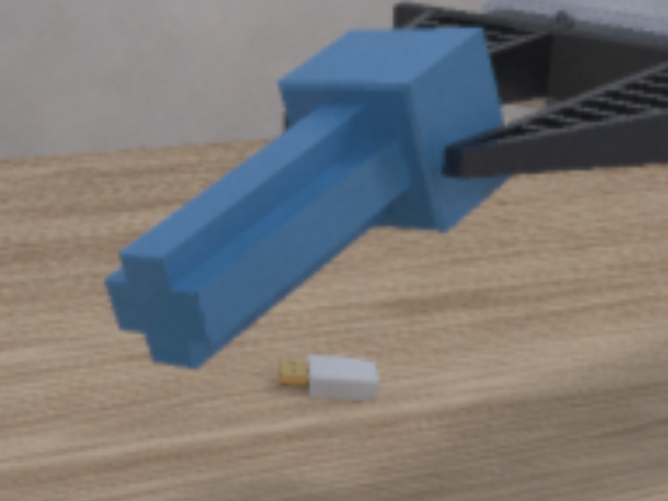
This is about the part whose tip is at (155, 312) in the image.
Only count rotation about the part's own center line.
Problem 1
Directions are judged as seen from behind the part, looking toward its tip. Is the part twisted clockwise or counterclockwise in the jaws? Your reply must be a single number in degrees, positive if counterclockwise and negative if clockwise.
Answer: -10
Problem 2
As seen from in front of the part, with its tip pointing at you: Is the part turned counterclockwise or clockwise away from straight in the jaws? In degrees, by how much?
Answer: 10° counterclockwise
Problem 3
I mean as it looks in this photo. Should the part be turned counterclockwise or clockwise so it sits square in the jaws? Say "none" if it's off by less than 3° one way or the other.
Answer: clockwise
